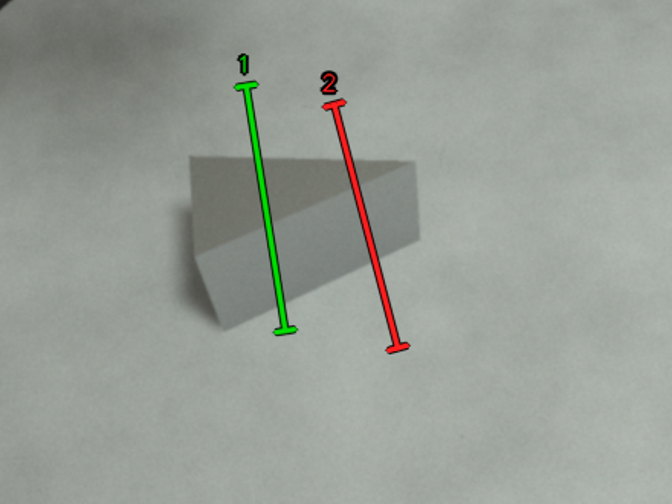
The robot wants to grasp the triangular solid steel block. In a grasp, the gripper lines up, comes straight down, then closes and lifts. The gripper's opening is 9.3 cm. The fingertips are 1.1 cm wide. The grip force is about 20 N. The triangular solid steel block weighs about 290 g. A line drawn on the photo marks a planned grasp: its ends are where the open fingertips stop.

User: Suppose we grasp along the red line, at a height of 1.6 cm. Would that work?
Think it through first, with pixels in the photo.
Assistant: Open fingertips: [334, 104] and [397, 347]
Way in: clear.
The fingers overlap it by 1.9 cm from their tips.
Width at the pads: 1.2 cm
Once gripped, the pads press on it about 15° from head-on.
Weight: about 290 g
Center of mass: [278, 230], 2.4 cm horizontally from the middle of where it's gripped
The pads can hold that.
Answer: Yes
